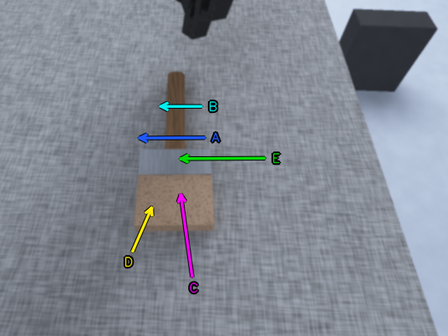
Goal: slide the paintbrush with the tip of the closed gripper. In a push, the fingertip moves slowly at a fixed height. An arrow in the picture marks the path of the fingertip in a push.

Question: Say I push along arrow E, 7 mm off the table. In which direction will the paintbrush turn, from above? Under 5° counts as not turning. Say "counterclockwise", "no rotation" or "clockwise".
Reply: no rotation
